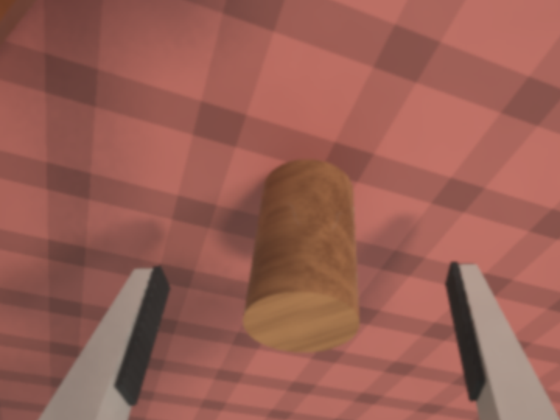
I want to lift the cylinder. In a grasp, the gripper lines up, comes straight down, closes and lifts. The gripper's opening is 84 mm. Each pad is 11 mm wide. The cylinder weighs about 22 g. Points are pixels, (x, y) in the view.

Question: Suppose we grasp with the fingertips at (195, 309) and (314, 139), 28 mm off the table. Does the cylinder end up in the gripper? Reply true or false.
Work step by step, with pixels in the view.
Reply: Way in: clear.
The fingers overlap it by 21 mm from their tips.
They meet a corner or a slope.
That's too steep for friction to hold.
Answer: false
